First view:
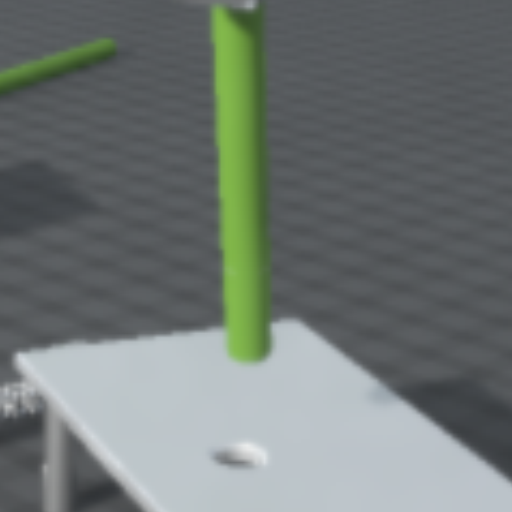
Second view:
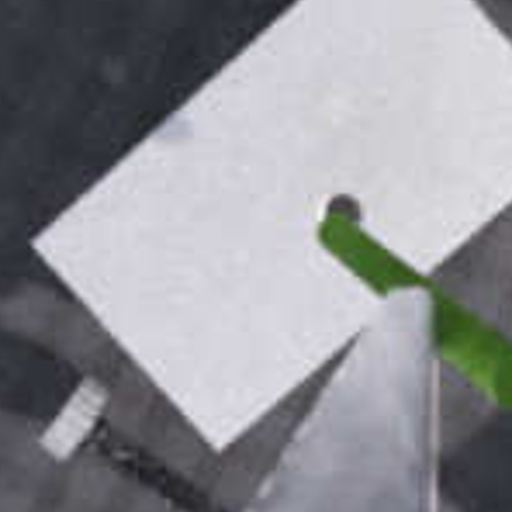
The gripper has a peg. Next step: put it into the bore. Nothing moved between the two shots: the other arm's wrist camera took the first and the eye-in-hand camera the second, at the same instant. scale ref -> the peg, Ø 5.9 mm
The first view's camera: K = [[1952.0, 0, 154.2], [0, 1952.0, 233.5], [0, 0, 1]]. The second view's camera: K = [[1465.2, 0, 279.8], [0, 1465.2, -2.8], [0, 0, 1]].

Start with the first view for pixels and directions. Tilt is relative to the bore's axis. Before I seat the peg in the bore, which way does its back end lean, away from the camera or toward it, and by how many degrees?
Toward the camera, by 19 degrees.
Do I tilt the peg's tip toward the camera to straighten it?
Yes.
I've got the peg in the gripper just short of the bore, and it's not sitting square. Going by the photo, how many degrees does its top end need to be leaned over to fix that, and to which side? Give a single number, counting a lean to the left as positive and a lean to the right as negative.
-4°
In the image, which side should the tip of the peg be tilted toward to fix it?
Left
